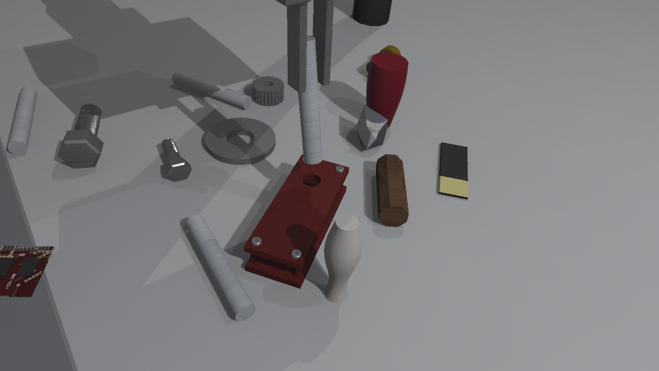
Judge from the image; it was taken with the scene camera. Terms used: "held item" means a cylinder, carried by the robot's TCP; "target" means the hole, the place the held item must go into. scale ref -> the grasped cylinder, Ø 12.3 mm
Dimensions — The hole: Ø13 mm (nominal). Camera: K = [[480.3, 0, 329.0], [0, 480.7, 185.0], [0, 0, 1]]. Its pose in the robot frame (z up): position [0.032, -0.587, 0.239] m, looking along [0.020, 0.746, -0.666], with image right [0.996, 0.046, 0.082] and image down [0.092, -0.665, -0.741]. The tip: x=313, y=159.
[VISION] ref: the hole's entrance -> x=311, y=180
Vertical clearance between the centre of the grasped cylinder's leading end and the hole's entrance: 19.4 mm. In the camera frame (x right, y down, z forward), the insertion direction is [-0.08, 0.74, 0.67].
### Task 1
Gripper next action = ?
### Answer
Swing the cylinder's tail end 7.4° to the right and 8.9° nearer to the camera, pivoting on its tip. Move the cylinder 2 mm further from the camera. Then push it straight in.
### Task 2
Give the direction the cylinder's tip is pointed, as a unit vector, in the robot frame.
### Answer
[0.13, -0.15, -0.98]
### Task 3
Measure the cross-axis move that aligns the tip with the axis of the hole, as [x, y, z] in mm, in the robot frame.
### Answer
[-0.3, 1.9, 0.0]
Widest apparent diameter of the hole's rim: 19 px
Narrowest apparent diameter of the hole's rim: 12 px
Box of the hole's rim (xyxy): [301, 173, 320, 186]
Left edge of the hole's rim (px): x=301, y=179
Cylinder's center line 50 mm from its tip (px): x=307, y=86
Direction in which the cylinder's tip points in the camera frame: [0.05, 0.84, 0.54]
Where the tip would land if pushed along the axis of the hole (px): x=311, y=181
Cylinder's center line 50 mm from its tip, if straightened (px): x=318, y=92
